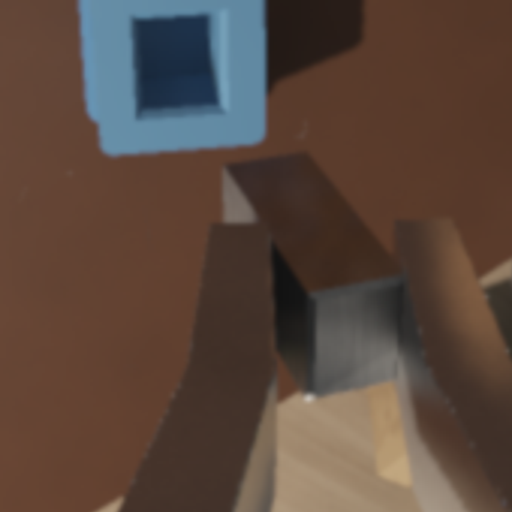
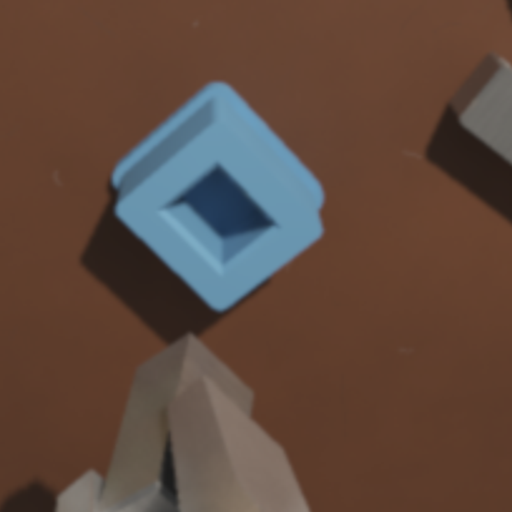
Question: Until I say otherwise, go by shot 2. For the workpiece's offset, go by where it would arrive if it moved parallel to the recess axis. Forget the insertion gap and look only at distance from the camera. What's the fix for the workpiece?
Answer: Move it toward the camera.
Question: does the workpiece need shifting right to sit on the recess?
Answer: yes
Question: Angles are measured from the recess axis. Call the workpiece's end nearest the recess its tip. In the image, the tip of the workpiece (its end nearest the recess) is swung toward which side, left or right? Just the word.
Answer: right
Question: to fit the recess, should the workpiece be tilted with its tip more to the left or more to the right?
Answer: left
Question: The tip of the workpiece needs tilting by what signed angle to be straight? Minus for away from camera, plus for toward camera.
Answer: -6°
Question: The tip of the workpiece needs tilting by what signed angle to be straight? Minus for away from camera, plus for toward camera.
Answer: -6°
